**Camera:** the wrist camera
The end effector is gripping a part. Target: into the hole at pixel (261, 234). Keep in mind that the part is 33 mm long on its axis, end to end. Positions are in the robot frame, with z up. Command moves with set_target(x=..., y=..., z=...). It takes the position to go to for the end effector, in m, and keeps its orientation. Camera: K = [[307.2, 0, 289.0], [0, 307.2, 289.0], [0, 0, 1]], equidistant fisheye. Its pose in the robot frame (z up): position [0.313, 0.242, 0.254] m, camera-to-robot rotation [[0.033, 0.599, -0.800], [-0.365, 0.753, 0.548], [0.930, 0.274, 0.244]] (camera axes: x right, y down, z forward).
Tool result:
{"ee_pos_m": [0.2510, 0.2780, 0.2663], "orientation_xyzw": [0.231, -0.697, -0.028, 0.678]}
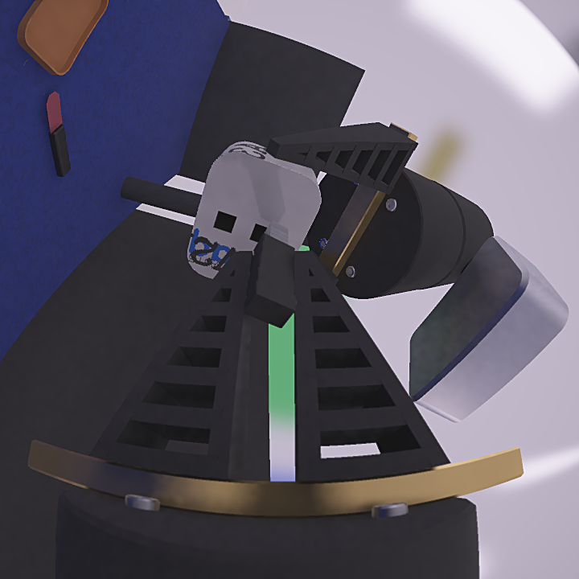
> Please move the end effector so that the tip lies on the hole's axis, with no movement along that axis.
set_target(x=0.2508, y=0.2818, z=0.2633)
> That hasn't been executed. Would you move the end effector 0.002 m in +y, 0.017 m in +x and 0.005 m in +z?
set_target(x=0.2680, y=0.2800, z=0.2713)
